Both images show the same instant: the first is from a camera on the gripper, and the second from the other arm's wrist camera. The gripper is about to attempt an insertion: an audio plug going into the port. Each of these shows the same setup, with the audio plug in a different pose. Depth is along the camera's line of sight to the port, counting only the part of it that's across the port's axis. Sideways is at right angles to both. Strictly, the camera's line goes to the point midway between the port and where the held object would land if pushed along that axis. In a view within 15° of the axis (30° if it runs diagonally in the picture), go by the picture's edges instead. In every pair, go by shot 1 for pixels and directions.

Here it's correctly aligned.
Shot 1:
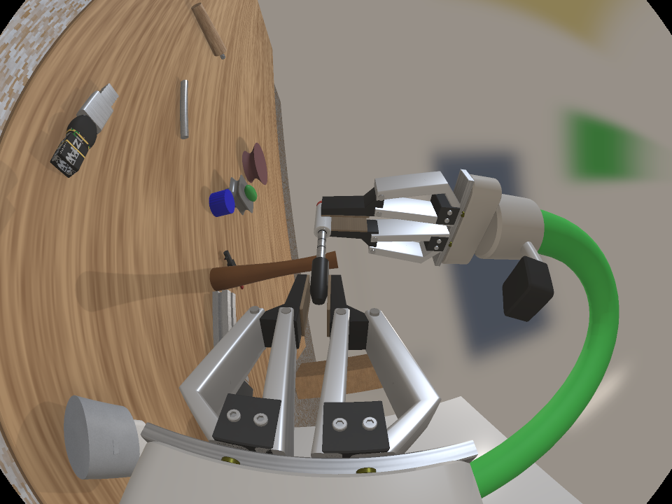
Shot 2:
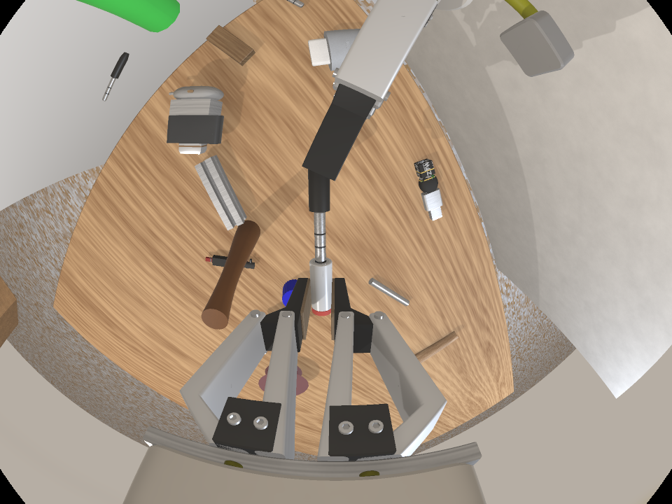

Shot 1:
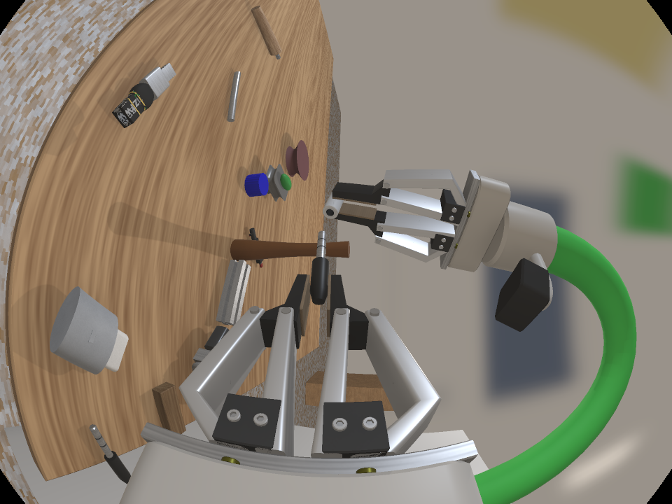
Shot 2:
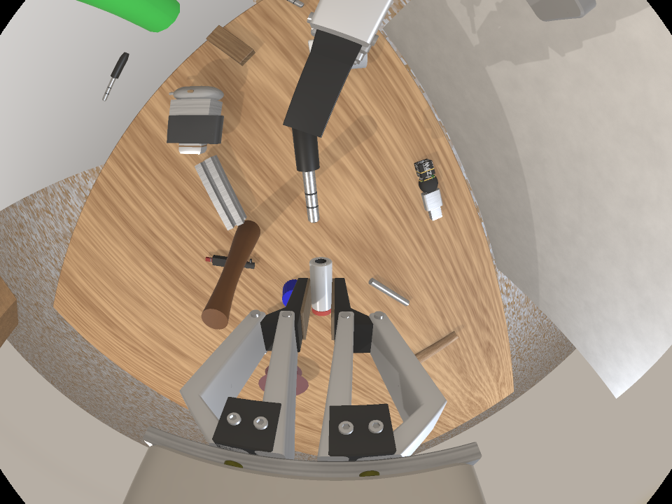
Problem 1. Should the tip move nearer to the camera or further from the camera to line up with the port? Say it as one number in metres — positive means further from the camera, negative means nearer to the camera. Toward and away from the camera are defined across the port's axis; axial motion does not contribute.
-0.0028
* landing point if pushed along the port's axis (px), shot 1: [330, 215]
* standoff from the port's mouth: 0.0242 m

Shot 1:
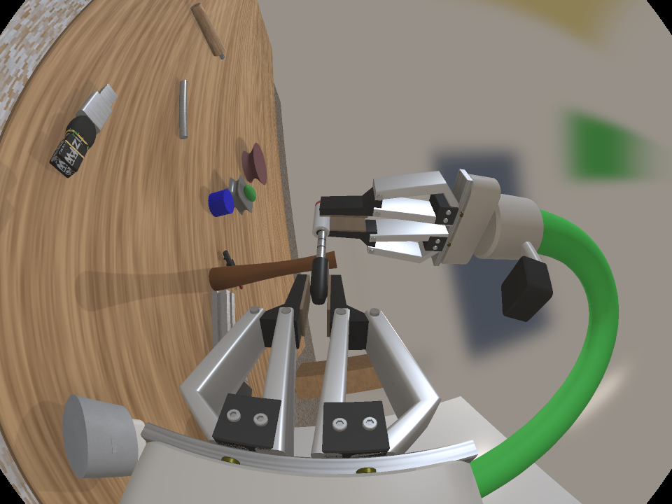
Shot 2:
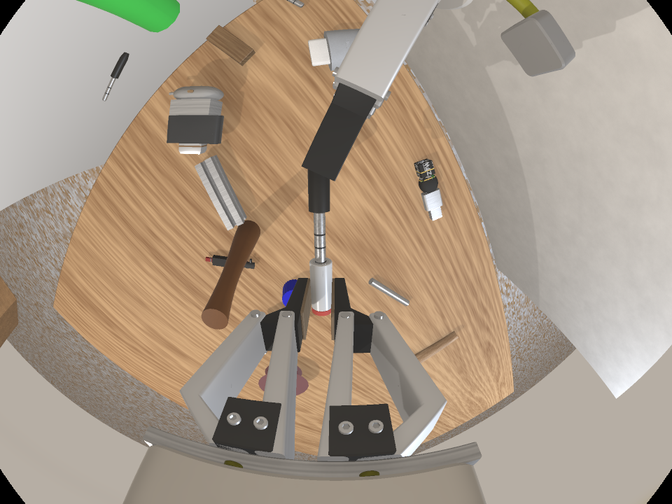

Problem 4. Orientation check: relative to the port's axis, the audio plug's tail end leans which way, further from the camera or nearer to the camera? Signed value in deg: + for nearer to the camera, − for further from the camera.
0
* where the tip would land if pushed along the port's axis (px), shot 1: [322, 232]
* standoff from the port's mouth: 0.0002 m

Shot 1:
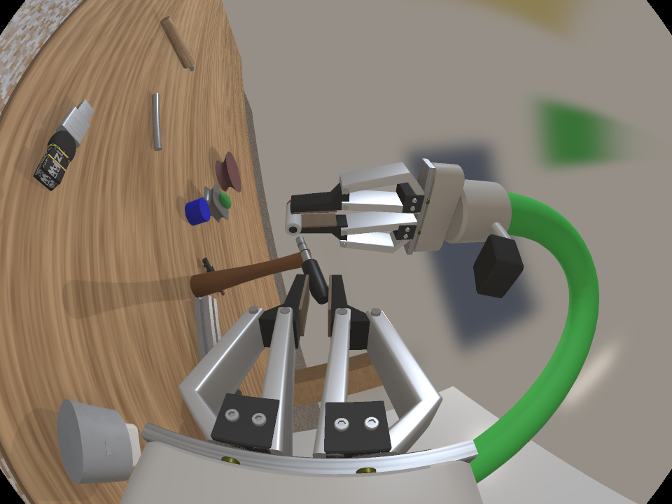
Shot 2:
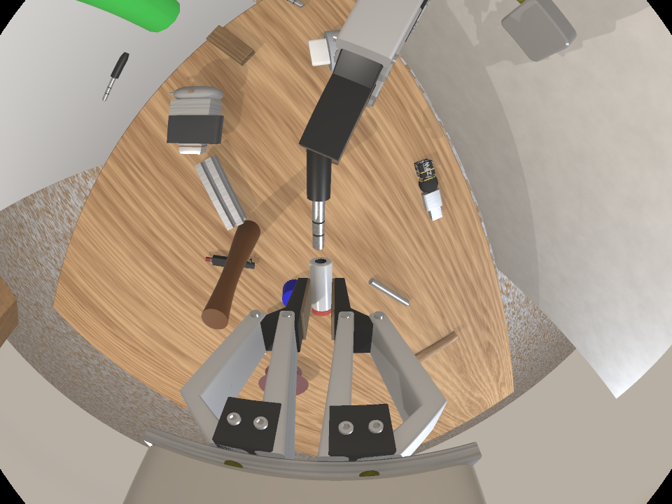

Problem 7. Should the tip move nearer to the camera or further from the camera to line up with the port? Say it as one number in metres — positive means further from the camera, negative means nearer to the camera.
-0.0002

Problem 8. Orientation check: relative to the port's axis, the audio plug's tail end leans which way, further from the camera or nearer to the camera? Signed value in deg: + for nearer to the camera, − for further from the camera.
4
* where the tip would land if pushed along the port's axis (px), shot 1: [299, 230]
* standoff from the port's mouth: 0.0102 m

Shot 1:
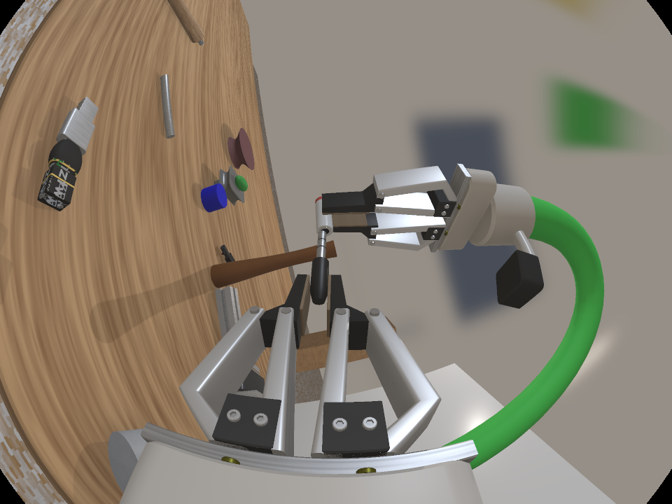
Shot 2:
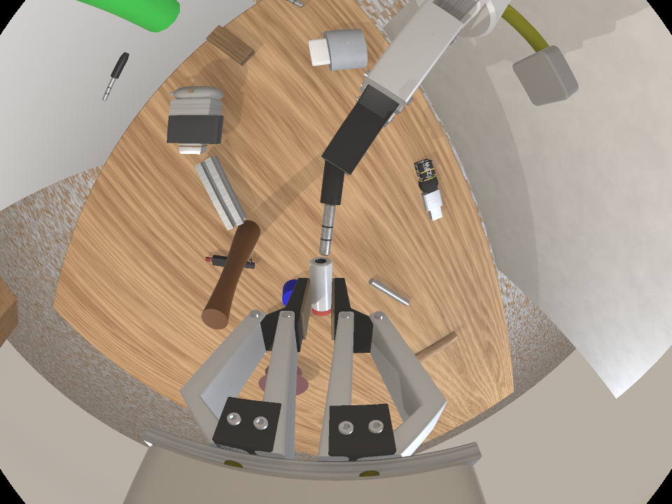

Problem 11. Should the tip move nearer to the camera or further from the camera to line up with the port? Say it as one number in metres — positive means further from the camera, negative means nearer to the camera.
0.0021

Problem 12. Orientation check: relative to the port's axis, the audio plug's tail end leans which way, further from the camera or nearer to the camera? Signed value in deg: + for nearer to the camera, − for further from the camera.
7
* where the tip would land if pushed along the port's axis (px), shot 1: [322, 229]
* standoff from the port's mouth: 0.0033 m

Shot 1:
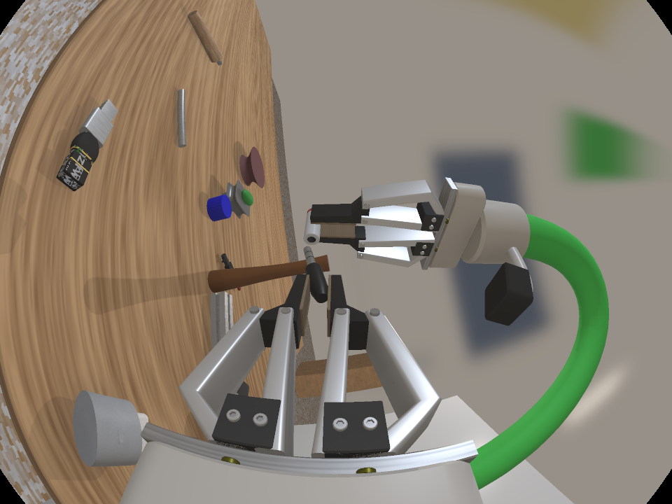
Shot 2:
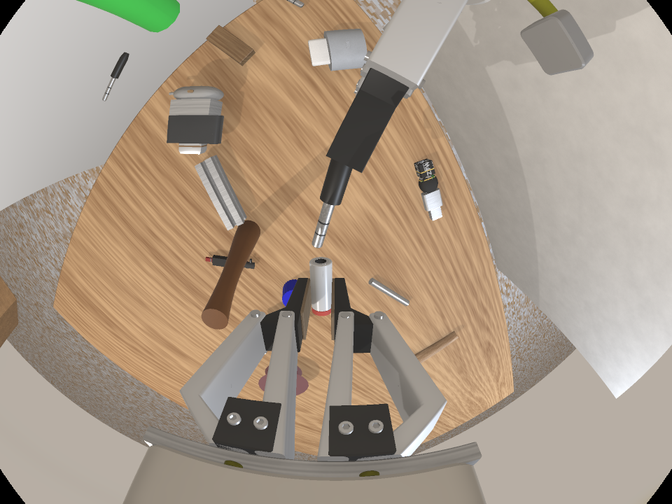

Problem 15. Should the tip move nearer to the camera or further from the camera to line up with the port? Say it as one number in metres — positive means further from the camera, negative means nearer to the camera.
-0.0027

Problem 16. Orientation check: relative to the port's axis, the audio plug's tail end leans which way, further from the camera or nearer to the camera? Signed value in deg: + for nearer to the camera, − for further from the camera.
18
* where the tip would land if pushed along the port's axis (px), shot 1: [308, 241]
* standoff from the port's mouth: 0.0084 m
